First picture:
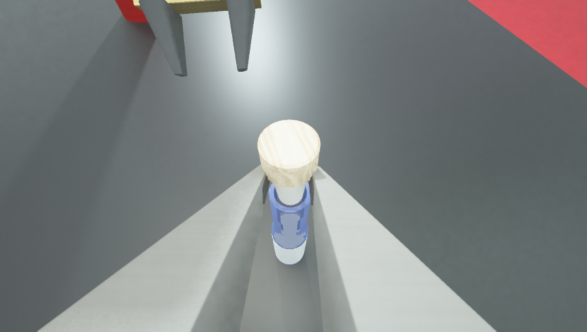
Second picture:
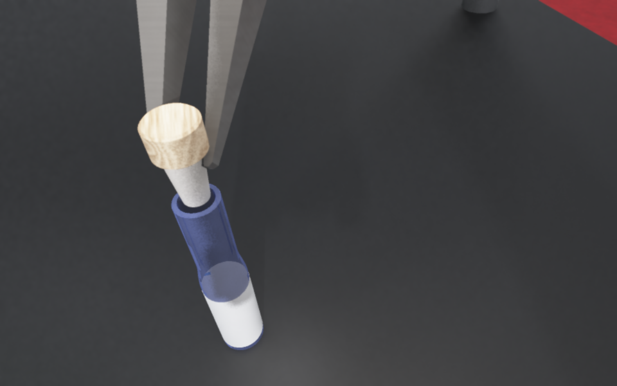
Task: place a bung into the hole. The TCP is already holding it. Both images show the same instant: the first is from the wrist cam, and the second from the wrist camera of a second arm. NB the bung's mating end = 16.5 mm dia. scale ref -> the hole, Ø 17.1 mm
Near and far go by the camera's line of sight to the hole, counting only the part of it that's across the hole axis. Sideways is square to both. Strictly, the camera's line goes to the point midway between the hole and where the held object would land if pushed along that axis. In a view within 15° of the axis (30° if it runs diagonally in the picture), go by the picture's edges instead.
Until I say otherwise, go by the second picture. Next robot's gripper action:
Tilt the bung's upper end 2° away from the viewer, pivoting on its bottom. Shift the bung 0.5 mm to the left and 1.1 mm toward the viewer. Then slide it straight in.
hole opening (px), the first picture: [290, 191]
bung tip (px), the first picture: [290, 193]
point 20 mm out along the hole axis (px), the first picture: [290, 171]
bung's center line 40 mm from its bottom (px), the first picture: [288, 143]
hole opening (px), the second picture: [196, 199]
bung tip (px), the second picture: [196, 196]
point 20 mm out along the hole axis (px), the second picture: [183, 164]
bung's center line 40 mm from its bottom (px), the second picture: [170, 123]
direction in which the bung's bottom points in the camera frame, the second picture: [0.04, 0.68, 0.73]
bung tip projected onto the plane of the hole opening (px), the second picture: [196, 197]
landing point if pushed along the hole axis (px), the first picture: [290, 194]
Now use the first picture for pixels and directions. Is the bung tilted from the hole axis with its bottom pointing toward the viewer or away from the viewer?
toward
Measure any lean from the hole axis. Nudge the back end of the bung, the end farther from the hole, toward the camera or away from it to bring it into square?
Toward the camera
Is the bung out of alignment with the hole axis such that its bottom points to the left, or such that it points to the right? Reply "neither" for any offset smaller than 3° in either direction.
neither
